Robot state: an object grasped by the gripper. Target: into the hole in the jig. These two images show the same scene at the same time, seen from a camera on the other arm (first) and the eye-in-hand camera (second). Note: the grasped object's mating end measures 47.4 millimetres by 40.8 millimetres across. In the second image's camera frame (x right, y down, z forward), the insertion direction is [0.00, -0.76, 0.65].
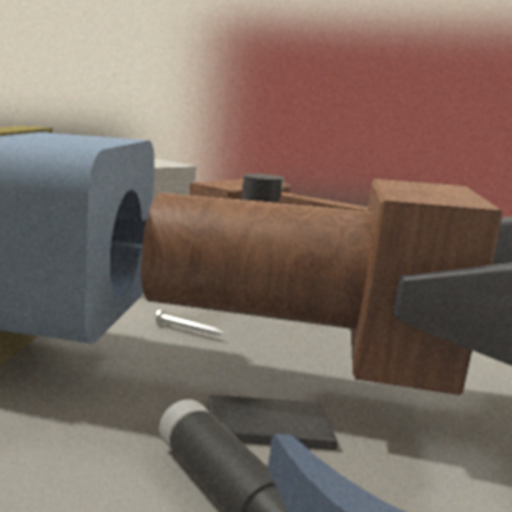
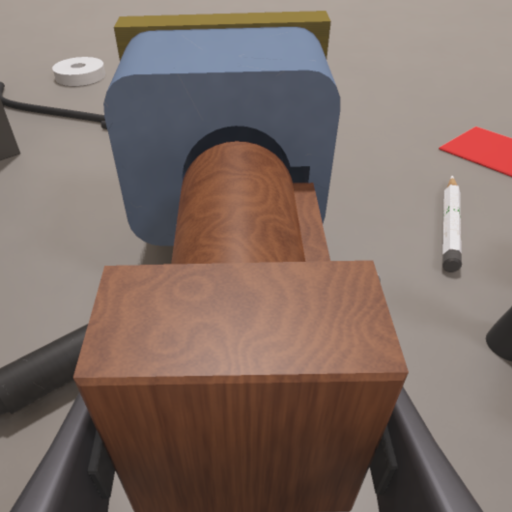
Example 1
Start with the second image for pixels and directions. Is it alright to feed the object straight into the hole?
Yes. It's lined up and straight, so push it straight in.
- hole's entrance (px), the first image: [127, 244]
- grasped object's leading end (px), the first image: [156, 247]
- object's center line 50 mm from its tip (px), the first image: [292, 263]
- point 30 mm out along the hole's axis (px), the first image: [205, 253]
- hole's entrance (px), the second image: [236, 182]
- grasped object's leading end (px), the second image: [237, 198]
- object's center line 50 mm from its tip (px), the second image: [238, 288]
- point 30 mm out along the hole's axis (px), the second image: [237, 227]
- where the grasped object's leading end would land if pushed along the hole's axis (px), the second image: [237, 182]
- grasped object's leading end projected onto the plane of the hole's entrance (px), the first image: [127, 244]
